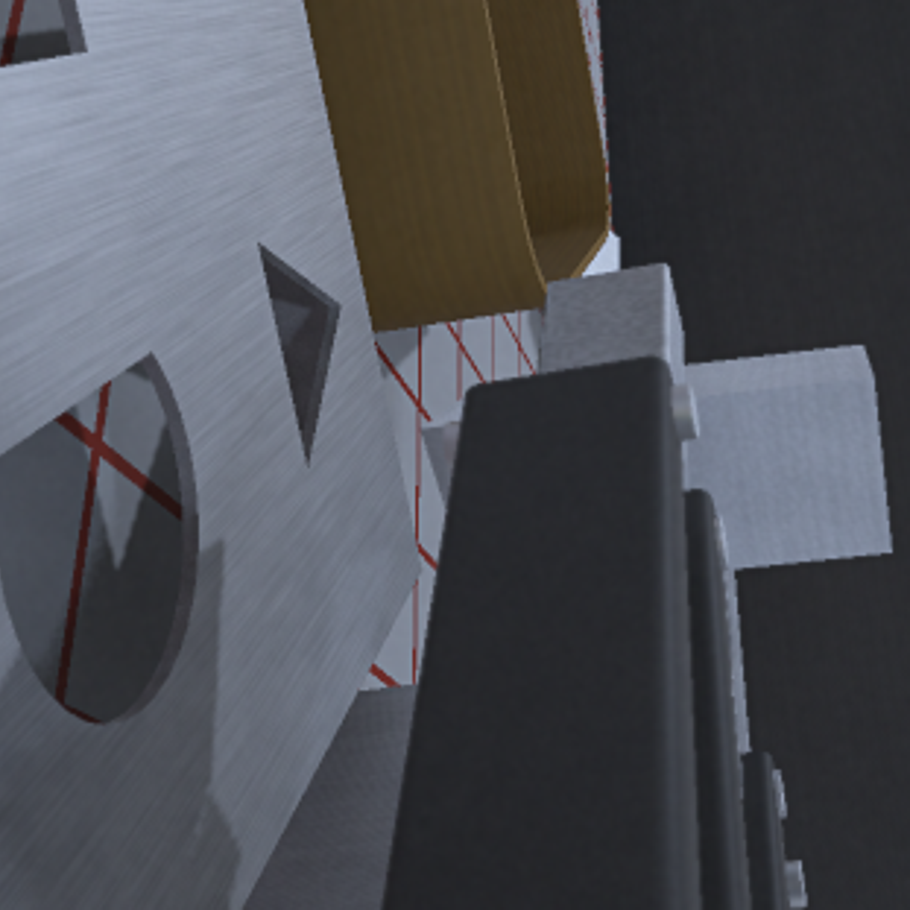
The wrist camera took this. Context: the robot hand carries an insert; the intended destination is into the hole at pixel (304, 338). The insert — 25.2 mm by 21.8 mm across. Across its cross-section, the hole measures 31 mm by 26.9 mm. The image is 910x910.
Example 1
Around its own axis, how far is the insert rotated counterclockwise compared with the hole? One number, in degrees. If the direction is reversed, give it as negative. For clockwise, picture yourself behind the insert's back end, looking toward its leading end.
21

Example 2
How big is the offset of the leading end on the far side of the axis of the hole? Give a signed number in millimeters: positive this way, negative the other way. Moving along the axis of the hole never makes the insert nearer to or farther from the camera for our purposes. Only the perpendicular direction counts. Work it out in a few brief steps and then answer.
Leading end at [456, 471], hole at [304, 338]
Gap along the axis ≈ 26.0 mm
Pushed straight in, it lands at [236, 502]
Its miss has a component of 85.2 px towards the camera
Scale that way ≈ 3.01 px/mm
Offset = 85.2 / 3.01 = 28.3 mm
Final answer: -28.3

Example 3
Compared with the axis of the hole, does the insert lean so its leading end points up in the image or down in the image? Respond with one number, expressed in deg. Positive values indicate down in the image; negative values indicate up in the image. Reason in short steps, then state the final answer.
Leading end at [456, 471]
30 mm back along its center line: [717, 441]
If it were straight, that would be at [716, 434]
The difference has a component of 7.6 px down in the image
At about 8.98 px/mm, that's 7.6 / 8.98 = 0.8 mm
Its back end leans asin(0.8 / 30) = 2° that way, so its leading end points up in the image
Final answer: -2
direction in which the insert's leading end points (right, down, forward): [-0.99, 0.12, 0.07]
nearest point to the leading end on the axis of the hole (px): [491, 310]
